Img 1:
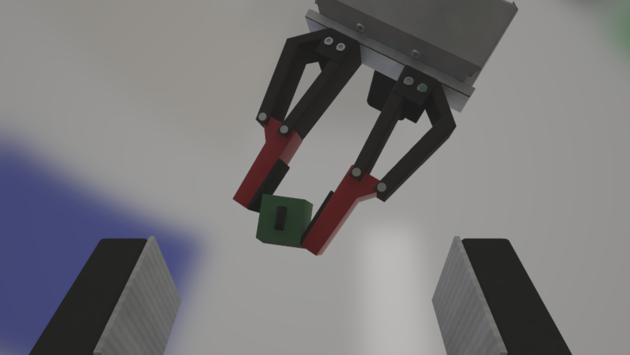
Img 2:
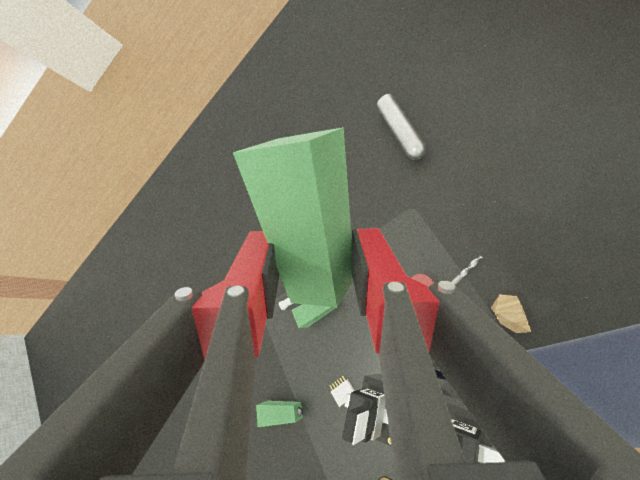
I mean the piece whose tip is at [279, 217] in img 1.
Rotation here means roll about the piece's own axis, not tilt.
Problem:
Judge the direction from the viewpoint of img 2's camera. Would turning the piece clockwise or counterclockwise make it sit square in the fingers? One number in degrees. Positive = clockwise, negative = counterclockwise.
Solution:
-26
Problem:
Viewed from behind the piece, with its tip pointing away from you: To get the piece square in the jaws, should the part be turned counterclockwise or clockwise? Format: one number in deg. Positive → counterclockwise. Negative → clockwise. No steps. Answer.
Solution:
26
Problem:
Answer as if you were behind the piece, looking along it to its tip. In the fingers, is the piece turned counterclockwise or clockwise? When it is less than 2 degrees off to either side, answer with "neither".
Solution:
clockwise
